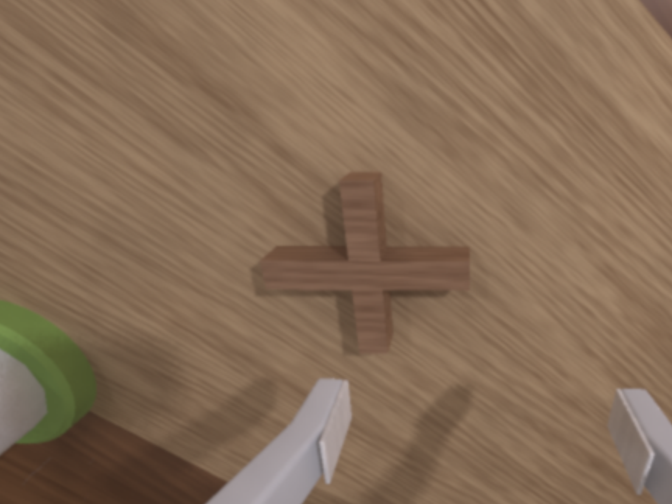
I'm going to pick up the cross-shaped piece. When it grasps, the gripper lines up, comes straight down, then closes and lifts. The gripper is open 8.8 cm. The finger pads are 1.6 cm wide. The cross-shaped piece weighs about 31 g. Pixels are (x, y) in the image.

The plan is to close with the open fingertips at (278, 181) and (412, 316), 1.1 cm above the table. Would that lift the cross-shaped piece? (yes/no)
yes
